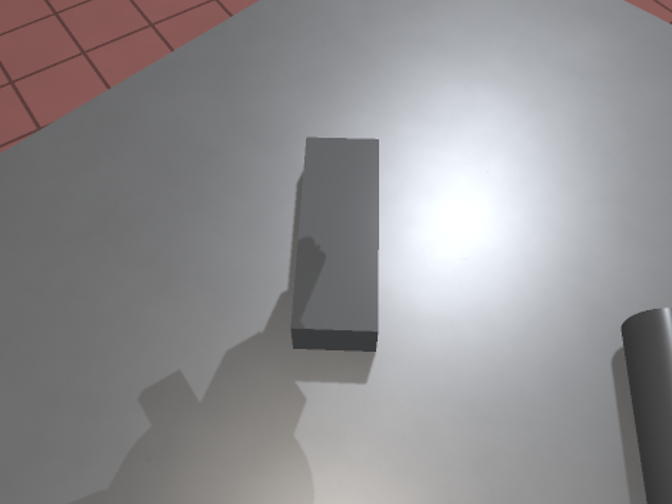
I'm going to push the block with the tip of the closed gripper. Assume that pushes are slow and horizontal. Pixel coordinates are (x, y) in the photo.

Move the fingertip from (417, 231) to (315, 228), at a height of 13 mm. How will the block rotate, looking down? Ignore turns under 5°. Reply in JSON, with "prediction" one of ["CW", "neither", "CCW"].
{"prediction": "CCW"}
